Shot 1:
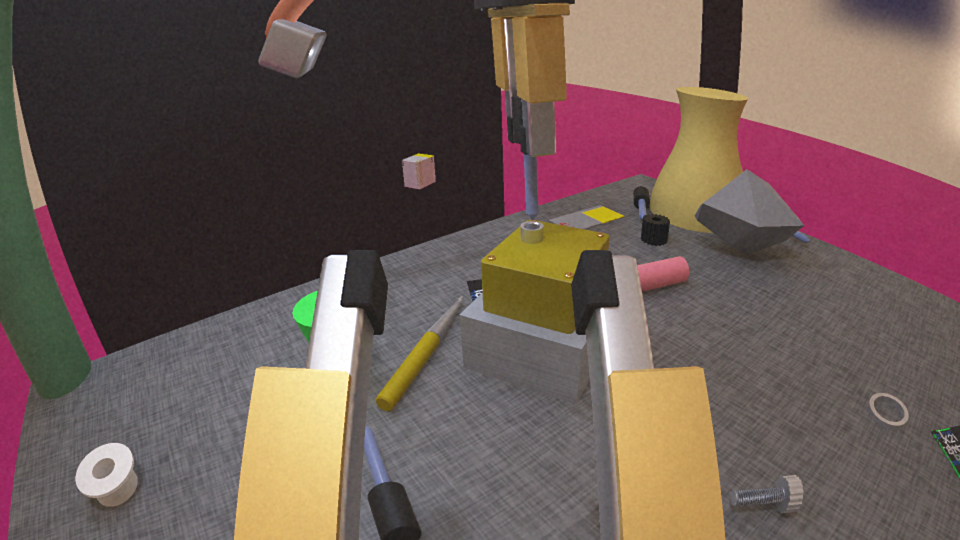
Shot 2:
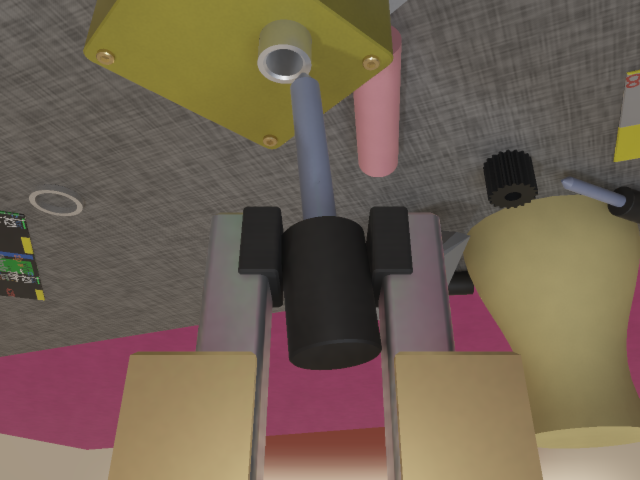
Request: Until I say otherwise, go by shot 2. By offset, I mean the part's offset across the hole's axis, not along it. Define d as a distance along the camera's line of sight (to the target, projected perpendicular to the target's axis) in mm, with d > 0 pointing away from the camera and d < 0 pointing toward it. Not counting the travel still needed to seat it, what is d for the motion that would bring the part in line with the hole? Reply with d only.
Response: -2

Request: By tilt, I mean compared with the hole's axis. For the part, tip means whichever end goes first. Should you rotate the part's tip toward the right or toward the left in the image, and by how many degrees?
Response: Toward the right, 6°

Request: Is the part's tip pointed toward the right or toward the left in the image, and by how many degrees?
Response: Toward the left, 6°

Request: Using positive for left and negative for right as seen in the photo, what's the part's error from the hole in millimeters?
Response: -5 mm
